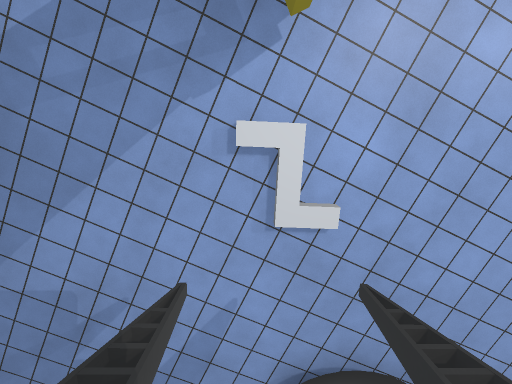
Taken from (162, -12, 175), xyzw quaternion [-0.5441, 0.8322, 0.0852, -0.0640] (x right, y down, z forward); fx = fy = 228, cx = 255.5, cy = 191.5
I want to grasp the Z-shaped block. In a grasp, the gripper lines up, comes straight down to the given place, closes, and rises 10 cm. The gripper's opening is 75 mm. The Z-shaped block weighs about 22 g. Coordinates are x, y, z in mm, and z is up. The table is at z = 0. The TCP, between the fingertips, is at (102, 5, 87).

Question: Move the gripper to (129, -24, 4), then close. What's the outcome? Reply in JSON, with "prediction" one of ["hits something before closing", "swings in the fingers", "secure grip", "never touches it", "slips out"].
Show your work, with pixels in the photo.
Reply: Open fingertips: (235, 176) and (334, 177)
Their height above the table: 4 mm
Way in: clear.
The fingers overlap it by 6 mm from their tips.
Width at the pads: 17 mm
Once gripped, the pads press on it head-on.
Weight: about 22 g
Center of mass: (288, 176), 1 mm horizontally from the middle of where it's gripped
The pads can hold that.
Answer: {"prediction": "secure grip"}

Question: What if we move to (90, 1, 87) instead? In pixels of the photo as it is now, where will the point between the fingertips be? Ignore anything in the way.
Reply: (292, 306)

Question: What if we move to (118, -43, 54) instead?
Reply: (337, 196)
